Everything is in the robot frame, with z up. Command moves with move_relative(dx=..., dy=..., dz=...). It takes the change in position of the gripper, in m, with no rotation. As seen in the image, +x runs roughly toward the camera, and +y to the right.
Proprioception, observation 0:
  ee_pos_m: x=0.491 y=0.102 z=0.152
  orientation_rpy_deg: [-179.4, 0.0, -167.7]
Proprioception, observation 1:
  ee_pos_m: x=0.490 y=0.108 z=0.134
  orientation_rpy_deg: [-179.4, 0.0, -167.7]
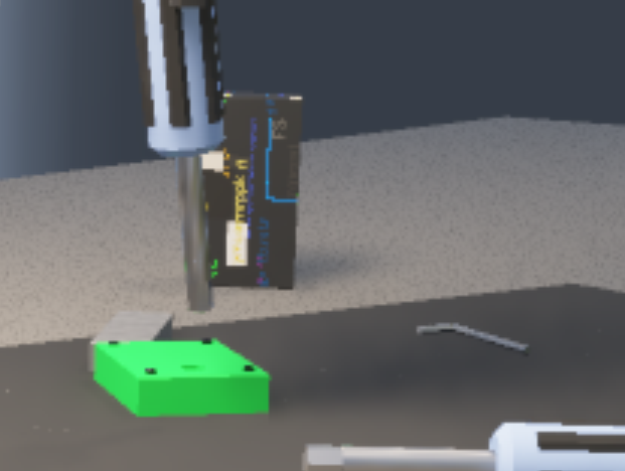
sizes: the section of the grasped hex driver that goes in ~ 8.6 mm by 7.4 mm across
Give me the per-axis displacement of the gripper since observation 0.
x=-0.001 y=0.006 z=-0.018
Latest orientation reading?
[-179.4, 0.0, -167.7]
